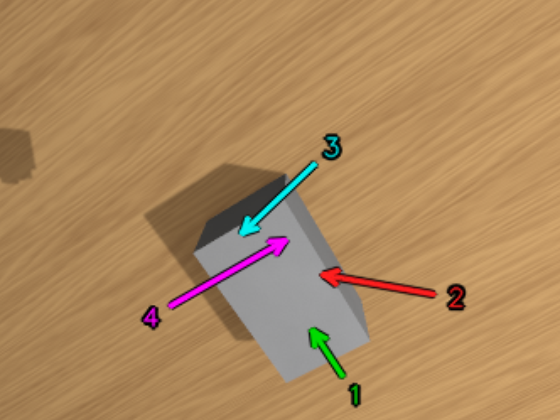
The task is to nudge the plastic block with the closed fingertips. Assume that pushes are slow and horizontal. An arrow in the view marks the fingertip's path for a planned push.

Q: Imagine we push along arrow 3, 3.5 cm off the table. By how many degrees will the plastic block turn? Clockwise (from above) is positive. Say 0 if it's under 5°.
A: -27
